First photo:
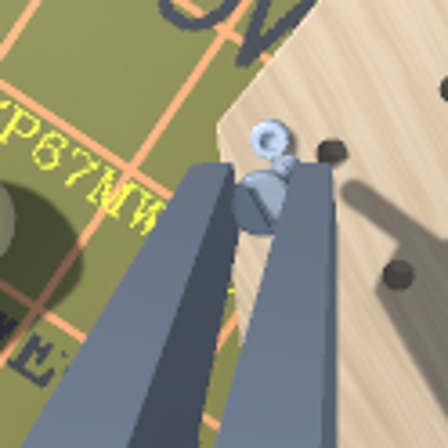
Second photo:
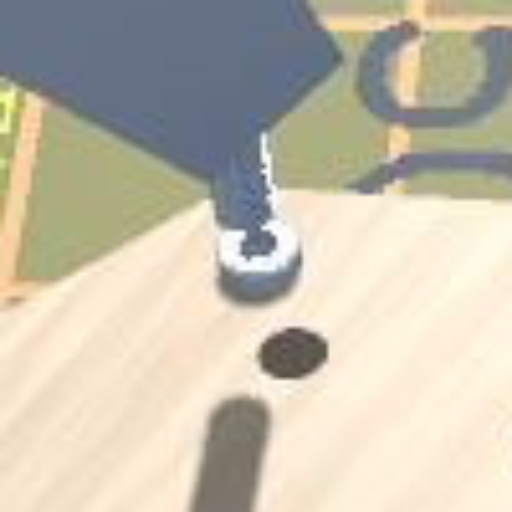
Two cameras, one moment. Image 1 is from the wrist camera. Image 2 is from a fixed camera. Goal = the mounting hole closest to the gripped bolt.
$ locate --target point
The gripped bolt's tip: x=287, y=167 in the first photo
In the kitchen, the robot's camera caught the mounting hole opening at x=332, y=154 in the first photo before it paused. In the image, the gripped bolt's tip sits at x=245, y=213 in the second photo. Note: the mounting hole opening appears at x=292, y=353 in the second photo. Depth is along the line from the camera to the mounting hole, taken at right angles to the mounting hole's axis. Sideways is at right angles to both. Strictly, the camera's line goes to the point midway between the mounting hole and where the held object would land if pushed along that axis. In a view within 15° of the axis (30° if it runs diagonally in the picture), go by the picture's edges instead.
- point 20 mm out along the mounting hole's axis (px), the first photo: x=309, y=193
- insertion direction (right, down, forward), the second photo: [-0.03, 0.69, 0.73]
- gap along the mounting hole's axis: 8.8 mm
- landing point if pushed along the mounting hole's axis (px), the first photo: x=298, y=151

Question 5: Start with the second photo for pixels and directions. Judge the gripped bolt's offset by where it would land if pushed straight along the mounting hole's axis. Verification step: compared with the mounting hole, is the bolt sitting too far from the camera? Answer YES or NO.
YES

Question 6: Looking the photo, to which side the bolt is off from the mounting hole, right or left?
Left
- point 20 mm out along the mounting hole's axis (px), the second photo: x=253, y=134

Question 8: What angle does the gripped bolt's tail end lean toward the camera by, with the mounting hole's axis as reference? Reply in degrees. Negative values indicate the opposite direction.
0

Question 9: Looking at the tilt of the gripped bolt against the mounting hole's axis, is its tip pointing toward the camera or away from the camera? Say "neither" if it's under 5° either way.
neither
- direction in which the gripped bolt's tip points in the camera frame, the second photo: [-0.03, 0.69, 0.73]
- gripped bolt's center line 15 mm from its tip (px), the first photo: x=266, y=199
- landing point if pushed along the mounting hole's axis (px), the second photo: x=263, y=308
